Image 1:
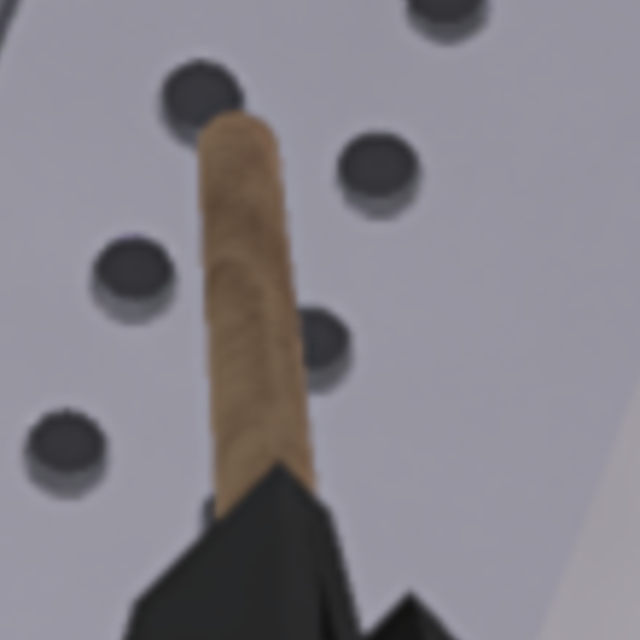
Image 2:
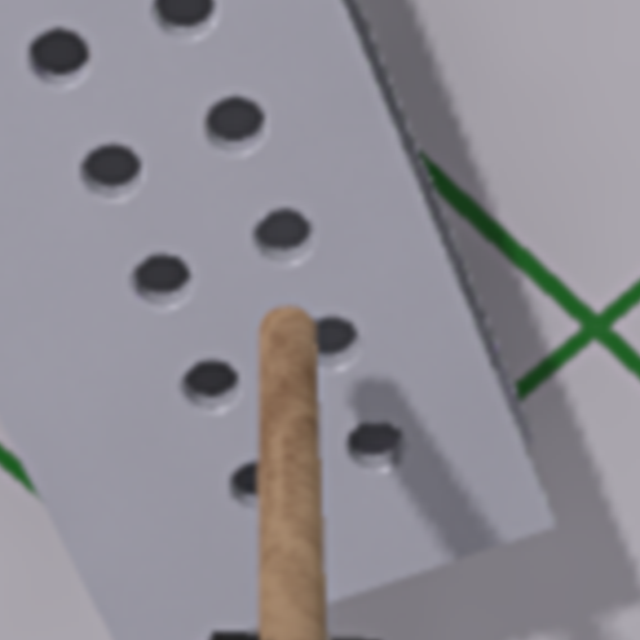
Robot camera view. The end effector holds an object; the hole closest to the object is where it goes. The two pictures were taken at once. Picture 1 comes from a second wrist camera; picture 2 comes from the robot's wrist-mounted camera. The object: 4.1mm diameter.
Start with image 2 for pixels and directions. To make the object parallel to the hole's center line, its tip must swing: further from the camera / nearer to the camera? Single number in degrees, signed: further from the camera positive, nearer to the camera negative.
-0.3
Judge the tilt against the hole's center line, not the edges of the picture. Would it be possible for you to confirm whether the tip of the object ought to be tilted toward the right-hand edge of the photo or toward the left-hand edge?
It ought to be tilted toward the left-hand edge.
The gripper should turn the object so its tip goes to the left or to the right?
So the tip goes to the left.
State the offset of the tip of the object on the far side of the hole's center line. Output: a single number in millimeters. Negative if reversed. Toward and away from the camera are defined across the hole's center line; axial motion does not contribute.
2
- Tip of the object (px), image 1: [238, 152]
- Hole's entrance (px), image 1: [202, 103]
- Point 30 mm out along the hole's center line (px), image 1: [203, 380]
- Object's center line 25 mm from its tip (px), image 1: [259, 416]
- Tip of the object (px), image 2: [287, 330]
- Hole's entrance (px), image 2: [284, 237]
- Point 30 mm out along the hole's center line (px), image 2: [303, 447]
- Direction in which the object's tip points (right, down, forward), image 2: [0.05, -0.43, 0.90]
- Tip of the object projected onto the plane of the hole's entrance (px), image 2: [281, 266]
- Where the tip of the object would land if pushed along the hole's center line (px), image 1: [235, 72]
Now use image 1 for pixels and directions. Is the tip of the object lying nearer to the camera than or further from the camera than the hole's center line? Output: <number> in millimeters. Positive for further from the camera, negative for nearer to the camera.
-2
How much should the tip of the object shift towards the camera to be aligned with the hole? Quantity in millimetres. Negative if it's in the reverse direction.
-2
